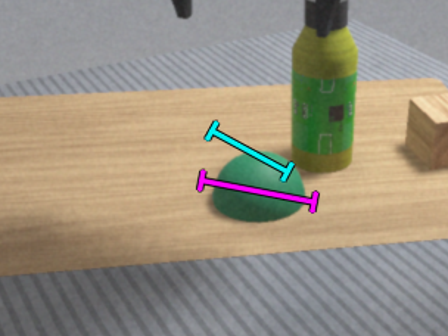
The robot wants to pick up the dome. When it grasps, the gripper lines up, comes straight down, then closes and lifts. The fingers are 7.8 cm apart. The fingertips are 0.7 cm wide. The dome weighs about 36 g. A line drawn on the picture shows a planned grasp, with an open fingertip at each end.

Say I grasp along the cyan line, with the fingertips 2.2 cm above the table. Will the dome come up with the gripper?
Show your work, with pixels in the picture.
Open fingertips: (211, 130) and (287, 171)
Way in: a finger hits the dome at (284, 169).
Answer: No
